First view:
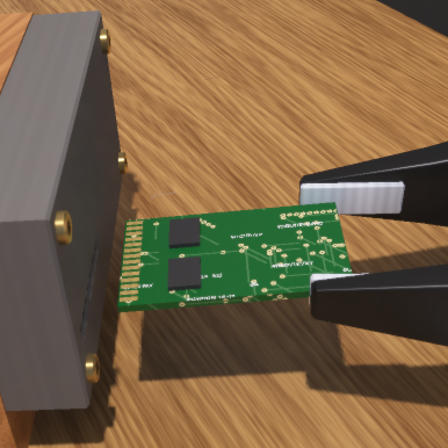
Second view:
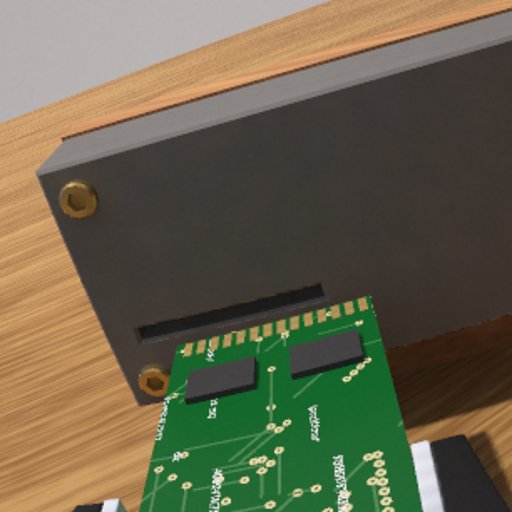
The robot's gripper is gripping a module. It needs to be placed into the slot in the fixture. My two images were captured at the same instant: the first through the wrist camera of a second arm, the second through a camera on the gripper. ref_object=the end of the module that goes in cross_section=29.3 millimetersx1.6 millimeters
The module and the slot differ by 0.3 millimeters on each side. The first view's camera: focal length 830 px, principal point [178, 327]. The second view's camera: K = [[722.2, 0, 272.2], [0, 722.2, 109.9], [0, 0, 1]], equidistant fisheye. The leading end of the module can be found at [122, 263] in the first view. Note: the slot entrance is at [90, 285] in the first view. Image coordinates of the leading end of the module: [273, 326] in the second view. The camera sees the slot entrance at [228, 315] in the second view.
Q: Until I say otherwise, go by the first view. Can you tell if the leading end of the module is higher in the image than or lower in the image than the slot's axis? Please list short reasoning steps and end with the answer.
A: Tip at [122, 263], slot at [90, 285]
Gap along the axis ≈ 5.9 mm
Pushed straight in, it lands at [93, 265]
Its miss has a component of 20.3 px toward the top of the picture
Scale that way ≈ 4.87 px/mm
Offset = 20.3 / 4.87 = 4.2 mm
Final answer: Higher
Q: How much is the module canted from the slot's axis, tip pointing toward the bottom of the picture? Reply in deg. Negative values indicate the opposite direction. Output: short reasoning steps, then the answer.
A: Tip at [122, 263]
30 mm back along its center line: [266, 251]
If it were straight, that would be at [266, 256]
The difference has a component of 5.2 px toward the top of the picture
At about 4.87 px/mm, that's 5.2 / 4.87 = 1.1 mm
Its tail end leans asin(1.1 / 30) = 2° that way, so its tip points toward the bottom of the picture
Final answer: 2
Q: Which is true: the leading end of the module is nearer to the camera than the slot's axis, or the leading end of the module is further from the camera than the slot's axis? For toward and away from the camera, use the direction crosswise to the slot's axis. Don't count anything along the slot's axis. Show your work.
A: The first view: tip at [122, 263], slot at [90, 285]
The second view: tip at [273, 326], slot at [228, 315]
Let g be the gap along the axis, d the offset away from the first view's camera, and s the offset downward in the first view
s ≈ -4.2 mm
In the first view it looks 6.8 mm out along the axis: 0.98 g + 0.17 d = 6.8
In the second view it looks 6.6 mm across the axis (right is positive): 0.97 d - 0.23 s = 6.6
Solving: g = 5.9 mm, d = 5.8 mm
Final answer: Further
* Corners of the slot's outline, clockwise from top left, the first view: [96, 238], [98, 246], [82, 339], [80, 330]
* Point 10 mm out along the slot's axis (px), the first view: [139, 283]
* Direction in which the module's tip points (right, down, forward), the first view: [-0.99, 0.08, 0.08]
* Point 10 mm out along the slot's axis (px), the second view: [224, 351]
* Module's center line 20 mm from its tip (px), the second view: [273, 406]
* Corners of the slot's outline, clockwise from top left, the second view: [136, 329], [321, 285], [325, 298], [141, 341]
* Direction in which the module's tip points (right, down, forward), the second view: [0.00, -0.22, 0.98]
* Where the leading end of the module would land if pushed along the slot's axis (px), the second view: [273, 305]
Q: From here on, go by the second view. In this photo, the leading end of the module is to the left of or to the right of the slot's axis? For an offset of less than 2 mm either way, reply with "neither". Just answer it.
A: Right
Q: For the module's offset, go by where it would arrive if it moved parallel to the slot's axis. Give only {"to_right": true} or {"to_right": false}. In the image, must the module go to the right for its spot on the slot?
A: {"to_right": false}
